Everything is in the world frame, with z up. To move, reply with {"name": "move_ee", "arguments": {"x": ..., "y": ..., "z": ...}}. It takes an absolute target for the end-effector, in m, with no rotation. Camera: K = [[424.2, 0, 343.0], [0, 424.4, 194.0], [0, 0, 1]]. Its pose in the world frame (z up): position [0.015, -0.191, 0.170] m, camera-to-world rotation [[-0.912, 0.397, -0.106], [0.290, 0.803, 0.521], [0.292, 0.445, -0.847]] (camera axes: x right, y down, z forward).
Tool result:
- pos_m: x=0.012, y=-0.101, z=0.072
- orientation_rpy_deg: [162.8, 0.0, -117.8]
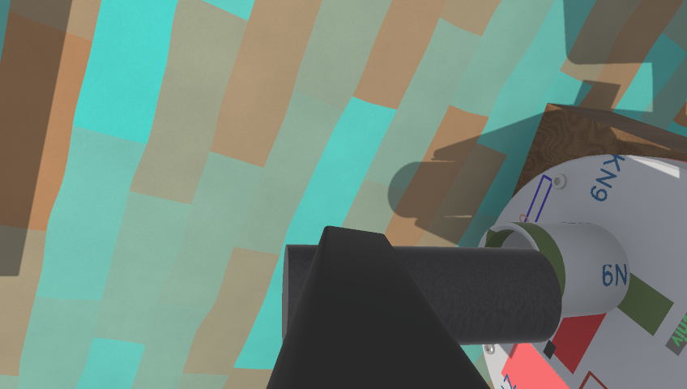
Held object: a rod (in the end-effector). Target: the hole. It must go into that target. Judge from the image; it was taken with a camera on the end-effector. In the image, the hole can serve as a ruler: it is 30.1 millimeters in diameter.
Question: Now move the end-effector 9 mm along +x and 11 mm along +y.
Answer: {"name": "move_ee", "arguments": {"x": 0.021, "y": -0.090, "z": 0.072}}
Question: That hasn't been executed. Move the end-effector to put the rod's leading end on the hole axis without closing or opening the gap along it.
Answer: {"name": "move_ee", "arguments": {"x": 0.013, "y": -0.099, "z": 0.056}}
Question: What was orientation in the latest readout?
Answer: [162.8, 0.0, -117.8]
